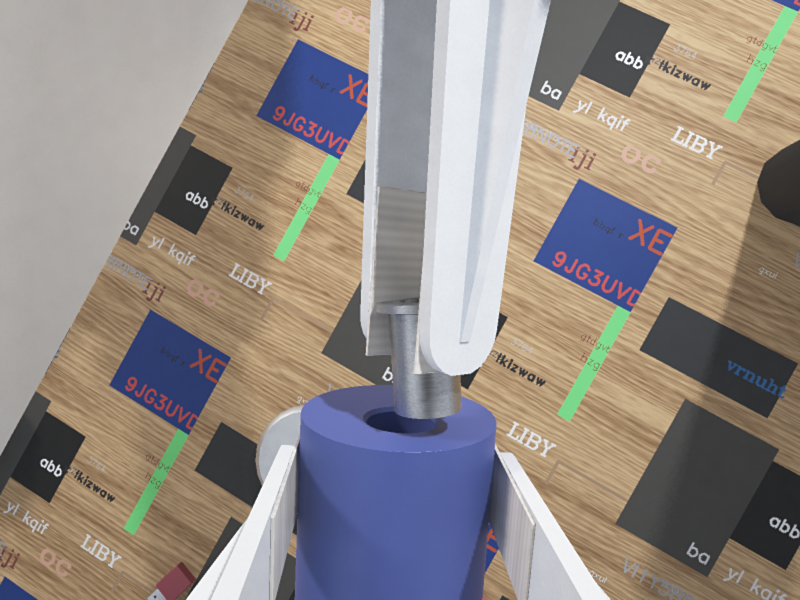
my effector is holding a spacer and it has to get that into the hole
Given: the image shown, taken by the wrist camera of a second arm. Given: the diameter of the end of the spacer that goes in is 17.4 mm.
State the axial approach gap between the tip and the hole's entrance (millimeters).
6.0 mm
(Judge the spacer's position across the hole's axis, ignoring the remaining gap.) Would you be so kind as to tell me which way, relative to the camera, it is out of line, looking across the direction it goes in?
Toward the camera
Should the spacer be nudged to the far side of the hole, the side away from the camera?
Yes
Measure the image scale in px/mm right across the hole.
3.7
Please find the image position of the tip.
(428, 408)
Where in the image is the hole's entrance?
(401, 419)
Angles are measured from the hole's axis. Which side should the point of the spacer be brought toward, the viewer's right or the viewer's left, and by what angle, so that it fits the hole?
The viewer's left, 7°
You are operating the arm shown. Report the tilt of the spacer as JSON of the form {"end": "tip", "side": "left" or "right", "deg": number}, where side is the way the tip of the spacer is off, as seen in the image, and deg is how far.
{"end": "tip", "side": "right", "deg": 7}
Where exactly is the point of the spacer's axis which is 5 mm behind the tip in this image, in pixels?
(427, 389)
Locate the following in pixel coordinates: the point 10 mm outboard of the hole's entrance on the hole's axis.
(403, 383)
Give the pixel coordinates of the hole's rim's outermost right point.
(435, 421)
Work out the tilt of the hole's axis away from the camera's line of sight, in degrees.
70°
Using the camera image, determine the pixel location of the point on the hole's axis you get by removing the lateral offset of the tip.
(402, 397)
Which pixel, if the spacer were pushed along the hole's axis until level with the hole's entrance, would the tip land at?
(426, 430)
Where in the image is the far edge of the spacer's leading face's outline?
(428, 399)
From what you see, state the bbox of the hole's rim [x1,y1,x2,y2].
[366, 407, 435, 431]
